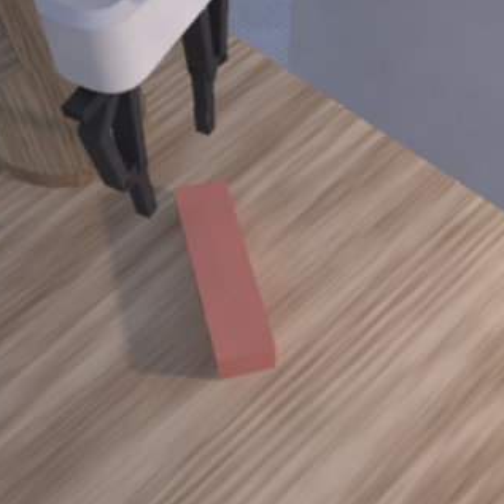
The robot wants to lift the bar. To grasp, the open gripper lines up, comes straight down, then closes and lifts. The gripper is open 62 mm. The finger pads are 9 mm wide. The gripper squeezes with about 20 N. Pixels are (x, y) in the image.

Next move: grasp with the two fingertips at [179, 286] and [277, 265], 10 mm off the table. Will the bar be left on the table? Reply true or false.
false
